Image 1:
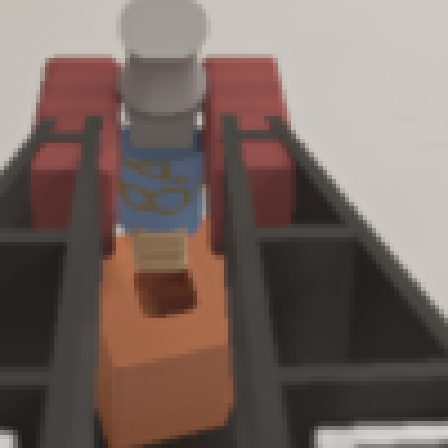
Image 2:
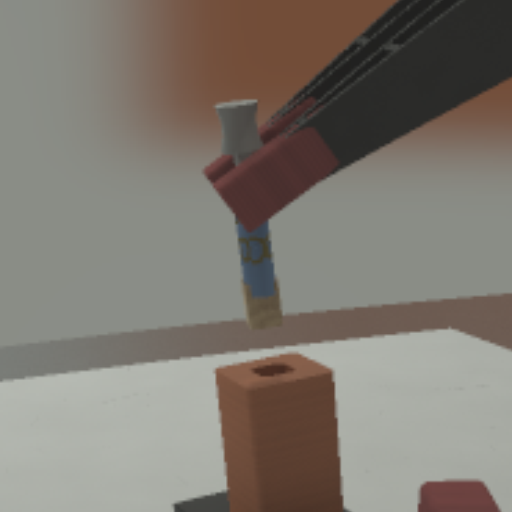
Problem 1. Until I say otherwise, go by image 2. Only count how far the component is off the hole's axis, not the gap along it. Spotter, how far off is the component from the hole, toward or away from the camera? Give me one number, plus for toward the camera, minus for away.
+1.6 mm
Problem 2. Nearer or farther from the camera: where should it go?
farther
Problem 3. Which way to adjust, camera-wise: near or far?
Far.
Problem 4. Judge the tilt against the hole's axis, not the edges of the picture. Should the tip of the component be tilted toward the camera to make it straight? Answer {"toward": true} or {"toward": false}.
{"toward": true}
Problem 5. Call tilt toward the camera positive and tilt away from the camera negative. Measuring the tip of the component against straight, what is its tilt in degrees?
-3°
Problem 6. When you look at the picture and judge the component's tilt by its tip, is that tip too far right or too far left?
The tip is too far right.
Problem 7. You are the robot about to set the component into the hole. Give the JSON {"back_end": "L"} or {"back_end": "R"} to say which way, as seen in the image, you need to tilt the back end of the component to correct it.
{"back_end": "R"}
